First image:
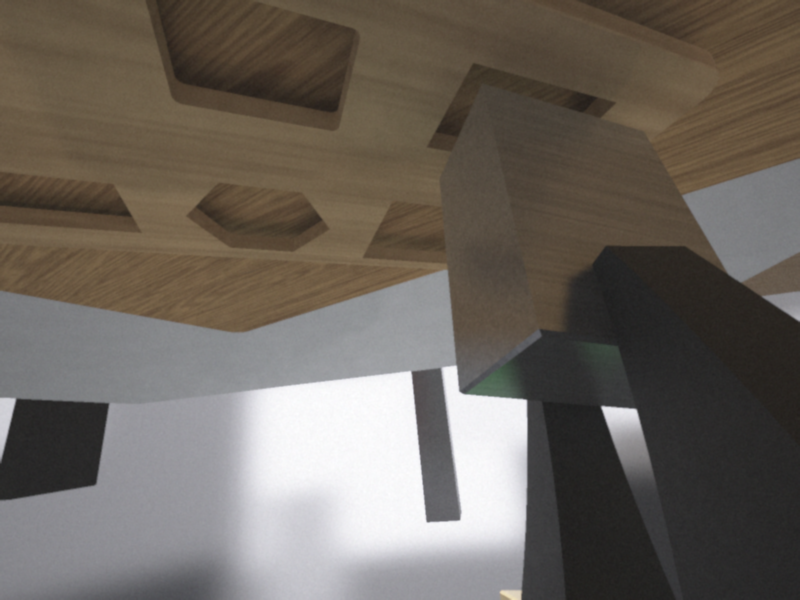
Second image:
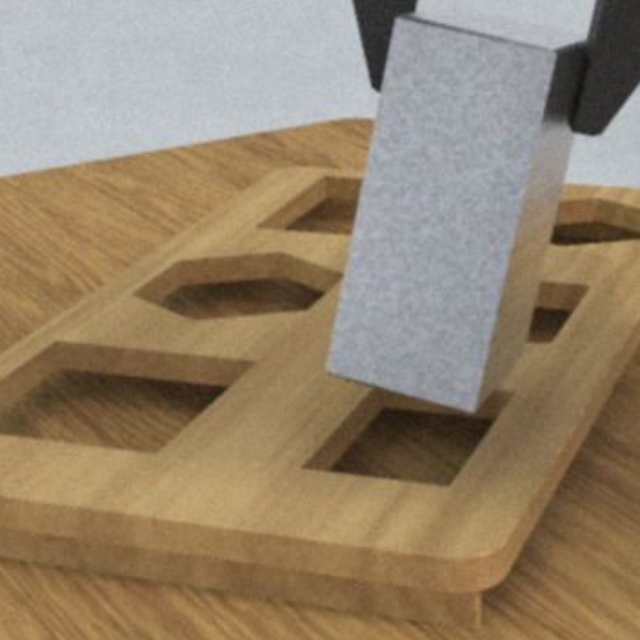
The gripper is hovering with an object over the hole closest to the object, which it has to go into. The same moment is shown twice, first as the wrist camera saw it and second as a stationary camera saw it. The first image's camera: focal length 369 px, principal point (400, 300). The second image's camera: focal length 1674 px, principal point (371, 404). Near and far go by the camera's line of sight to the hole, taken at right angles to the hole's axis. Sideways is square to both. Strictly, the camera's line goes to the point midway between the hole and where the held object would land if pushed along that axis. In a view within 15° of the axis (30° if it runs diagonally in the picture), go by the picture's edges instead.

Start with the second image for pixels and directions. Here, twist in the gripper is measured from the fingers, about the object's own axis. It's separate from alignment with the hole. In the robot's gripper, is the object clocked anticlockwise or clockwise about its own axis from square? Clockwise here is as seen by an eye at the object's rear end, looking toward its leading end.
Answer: Clockwise
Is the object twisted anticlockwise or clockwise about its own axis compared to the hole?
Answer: Anticlockwise
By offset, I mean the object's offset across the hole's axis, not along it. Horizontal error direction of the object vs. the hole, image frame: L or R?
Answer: R
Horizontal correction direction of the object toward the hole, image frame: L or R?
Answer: L
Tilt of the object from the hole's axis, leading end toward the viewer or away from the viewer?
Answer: Toward
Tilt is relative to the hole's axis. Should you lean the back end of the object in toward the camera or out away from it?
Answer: toward
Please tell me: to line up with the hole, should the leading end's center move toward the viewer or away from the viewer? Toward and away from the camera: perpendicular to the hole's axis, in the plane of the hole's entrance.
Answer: Away
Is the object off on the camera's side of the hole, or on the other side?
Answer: the camera's side
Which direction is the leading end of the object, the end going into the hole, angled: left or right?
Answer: left
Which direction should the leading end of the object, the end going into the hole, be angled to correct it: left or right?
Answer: right
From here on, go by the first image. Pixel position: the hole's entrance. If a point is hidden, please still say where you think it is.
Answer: (517, 126)
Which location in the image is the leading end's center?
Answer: (534, 154)
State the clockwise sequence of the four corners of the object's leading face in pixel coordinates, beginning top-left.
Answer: (483, 85), (638, 131), (572, 205), (442, 175)
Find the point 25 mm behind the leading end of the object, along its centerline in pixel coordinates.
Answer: (555, 222)
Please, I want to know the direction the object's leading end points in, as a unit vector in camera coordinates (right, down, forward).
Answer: [0.00, -0.85, 0.53]
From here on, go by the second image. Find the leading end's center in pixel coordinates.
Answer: (428, 366)
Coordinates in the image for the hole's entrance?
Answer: (413, 428)
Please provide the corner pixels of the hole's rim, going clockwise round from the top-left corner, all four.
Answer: (382, 377), (516, 391), (449, 486), (300, 468)
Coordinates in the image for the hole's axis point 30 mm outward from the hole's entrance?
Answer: (409, 278)
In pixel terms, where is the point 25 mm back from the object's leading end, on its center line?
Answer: (456, 237)
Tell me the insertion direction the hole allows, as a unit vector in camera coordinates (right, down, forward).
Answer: [0.03, 0.92, 0.39]
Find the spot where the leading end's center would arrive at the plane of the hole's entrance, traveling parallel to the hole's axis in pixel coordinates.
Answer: (429, 430)
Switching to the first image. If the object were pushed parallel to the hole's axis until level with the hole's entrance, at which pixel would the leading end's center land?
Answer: (524, 117)
